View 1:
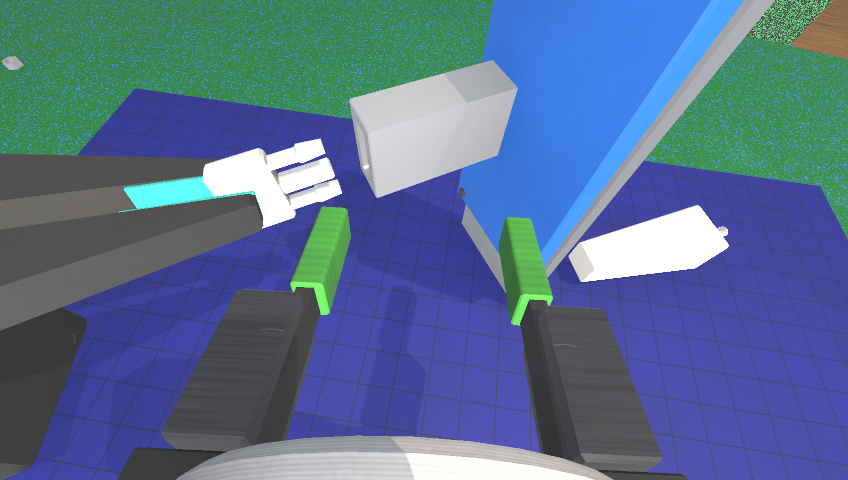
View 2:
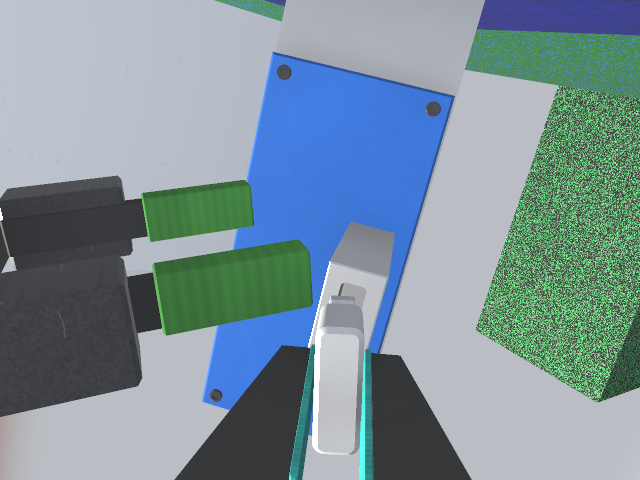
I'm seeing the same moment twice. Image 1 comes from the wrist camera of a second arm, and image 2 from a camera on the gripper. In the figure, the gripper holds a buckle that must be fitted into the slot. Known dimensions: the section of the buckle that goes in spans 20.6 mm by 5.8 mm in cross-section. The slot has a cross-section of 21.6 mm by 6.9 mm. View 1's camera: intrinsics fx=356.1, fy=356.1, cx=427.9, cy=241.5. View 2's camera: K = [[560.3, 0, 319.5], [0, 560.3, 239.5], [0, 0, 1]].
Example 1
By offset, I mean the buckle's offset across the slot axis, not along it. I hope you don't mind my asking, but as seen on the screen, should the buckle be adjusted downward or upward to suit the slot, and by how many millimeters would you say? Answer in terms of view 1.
Upward, 1.2 mm

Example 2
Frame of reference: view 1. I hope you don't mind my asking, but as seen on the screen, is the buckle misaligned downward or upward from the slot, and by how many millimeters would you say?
Downward, 1.2 mm

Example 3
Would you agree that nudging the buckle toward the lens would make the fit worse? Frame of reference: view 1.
No

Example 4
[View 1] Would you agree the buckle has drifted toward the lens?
No

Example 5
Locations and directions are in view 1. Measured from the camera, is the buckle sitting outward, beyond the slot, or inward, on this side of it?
Outward

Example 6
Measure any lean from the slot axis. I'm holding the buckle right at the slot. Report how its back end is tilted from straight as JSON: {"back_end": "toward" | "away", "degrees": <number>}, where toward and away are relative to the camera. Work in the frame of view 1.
{"back_end": "away", "degrees": 8}

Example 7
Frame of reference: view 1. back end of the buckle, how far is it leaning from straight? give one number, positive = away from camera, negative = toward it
+8°
